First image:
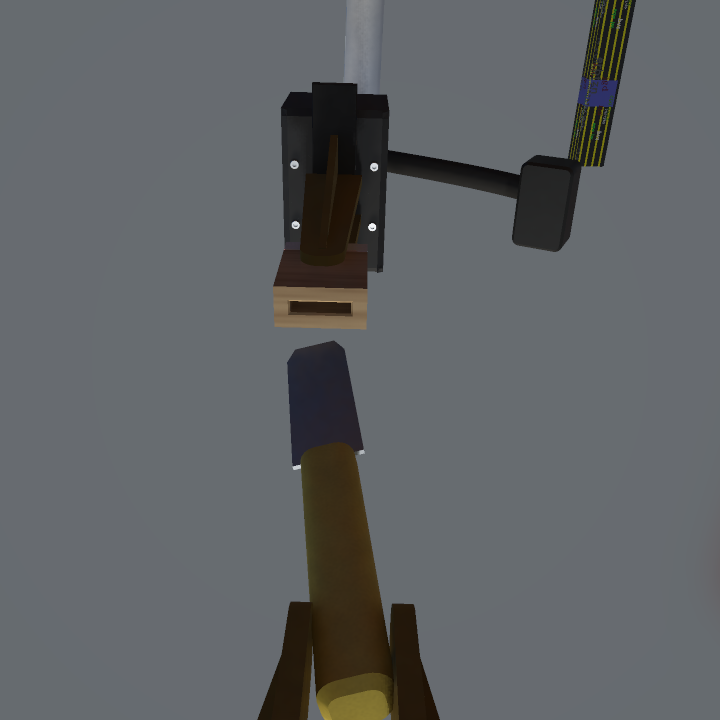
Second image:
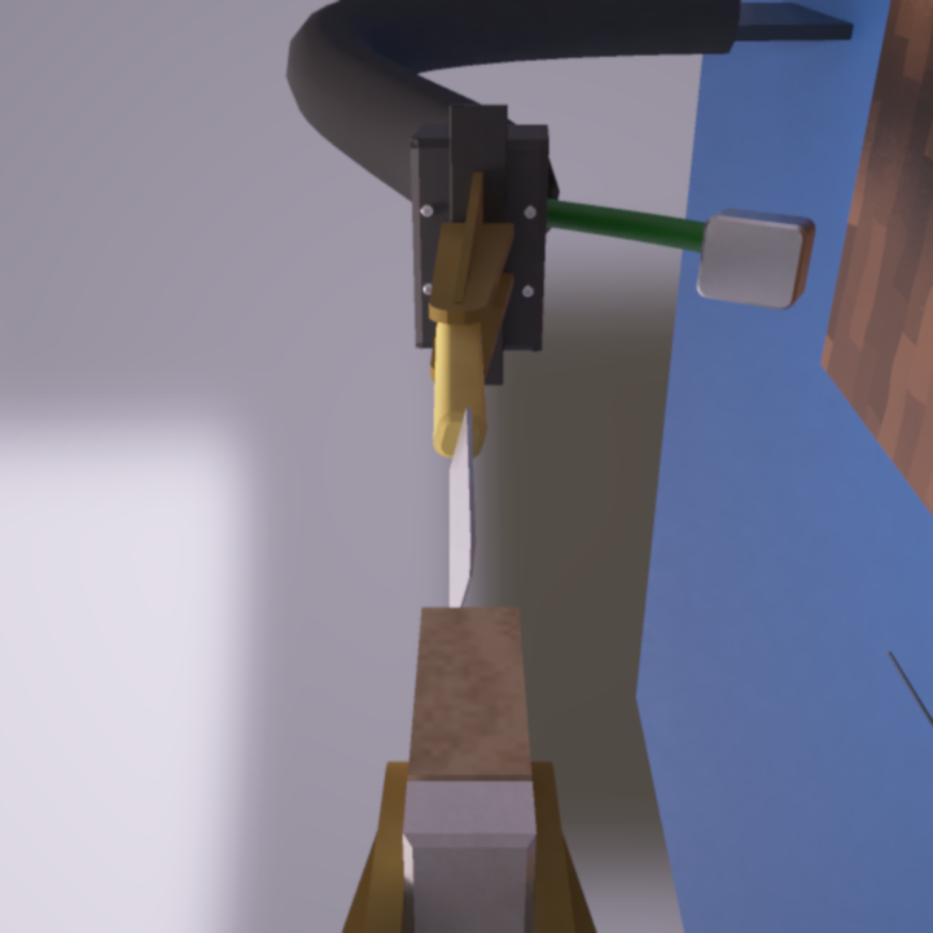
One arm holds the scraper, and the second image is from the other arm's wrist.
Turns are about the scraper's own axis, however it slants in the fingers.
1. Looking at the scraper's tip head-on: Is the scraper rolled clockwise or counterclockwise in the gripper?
Clockwise
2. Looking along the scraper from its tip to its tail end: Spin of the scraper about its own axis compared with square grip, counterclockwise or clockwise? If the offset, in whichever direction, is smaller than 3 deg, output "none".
Clockwise
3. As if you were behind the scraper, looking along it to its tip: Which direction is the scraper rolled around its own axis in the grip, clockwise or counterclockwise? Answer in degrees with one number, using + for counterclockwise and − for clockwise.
13
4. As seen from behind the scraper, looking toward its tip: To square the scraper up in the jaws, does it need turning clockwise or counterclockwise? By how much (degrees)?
Clockwise, 13 deg
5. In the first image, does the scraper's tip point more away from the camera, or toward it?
Away
